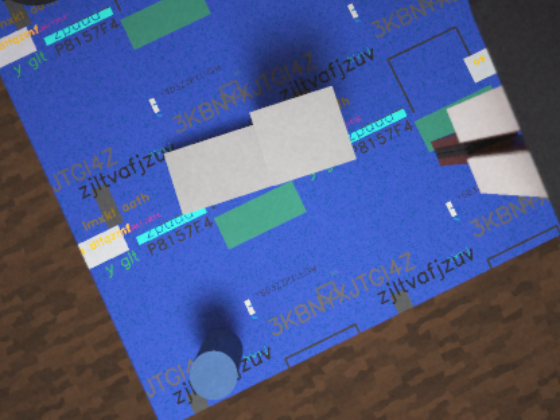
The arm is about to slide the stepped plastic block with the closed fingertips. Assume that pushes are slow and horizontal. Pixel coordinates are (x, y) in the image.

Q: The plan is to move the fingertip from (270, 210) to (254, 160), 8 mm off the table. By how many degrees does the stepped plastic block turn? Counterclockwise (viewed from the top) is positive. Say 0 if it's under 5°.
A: -36
